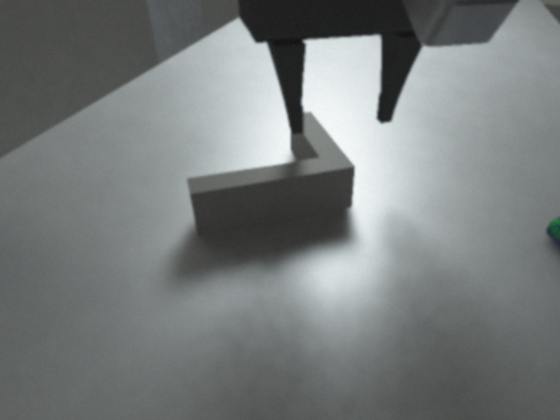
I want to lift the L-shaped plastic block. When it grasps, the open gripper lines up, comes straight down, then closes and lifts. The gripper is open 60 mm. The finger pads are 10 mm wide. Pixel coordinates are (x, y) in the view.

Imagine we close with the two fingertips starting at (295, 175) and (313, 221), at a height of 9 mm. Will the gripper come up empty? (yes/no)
no
